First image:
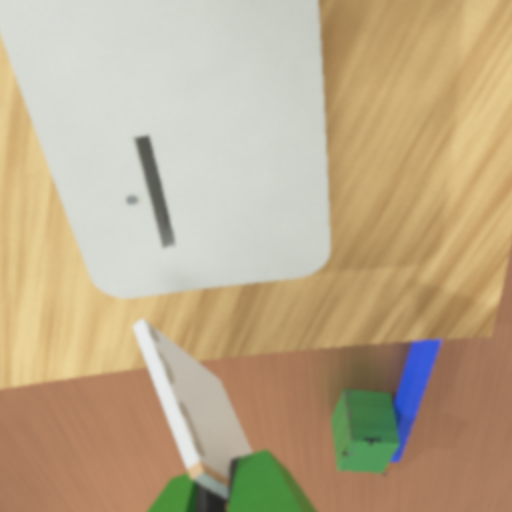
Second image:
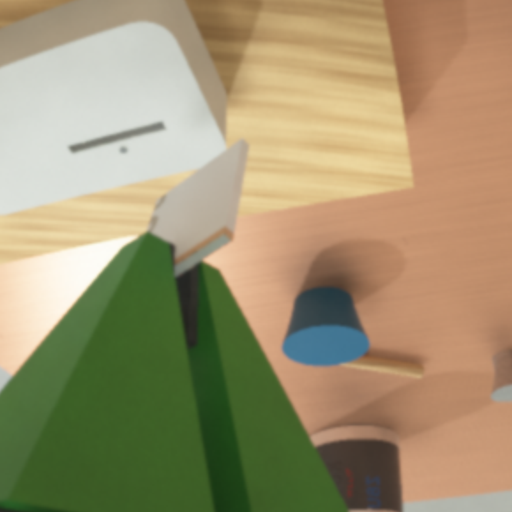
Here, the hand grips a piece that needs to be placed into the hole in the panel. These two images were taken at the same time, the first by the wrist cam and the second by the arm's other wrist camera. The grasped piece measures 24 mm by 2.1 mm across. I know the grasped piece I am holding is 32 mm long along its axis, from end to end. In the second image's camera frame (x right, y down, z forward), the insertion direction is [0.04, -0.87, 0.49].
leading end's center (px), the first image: (178, 353)
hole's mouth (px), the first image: (156, 195)
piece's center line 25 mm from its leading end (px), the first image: (225, 464)
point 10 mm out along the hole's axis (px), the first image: (154, 232)
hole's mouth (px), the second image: (115, 137)
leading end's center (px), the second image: (201, 172)
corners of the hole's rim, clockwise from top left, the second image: (67, 146), (162, 121), (166, 129), (72, 153)
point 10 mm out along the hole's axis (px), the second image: (110, 169)
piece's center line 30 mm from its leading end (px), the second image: (176, 264)
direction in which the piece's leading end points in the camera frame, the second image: [0.14, -0.69, 0.71]
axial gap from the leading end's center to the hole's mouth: 17.3 mm
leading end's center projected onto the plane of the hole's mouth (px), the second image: (204, 115)
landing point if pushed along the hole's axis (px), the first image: (179, 285)
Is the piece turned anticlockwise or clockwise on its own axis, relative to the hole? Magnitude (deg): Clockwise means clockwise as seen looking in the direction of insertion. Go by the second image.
anticlockwise, 25°
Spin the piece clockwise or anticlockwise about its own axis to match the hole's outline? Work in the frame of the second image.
clockwise
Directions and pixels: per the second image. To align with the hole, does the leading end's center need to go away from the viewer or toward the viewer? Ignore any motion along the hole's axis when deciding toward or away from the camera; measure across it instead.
away
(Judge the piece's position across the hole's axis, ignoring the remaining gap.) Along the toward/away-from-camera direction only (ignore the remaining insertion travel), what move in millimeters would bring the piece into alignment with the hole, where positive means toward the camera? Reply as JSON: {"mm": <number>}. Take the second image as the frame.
{"mm": -10.1}
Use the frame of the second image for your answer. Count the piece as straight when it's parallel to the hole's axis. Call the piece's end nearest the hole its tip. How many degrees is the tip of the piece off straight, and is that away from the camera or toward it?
15°, away from the camera
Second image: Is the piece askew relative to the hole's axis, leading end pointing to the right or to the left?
right
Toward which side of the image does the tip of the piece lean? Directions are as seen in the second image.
Right
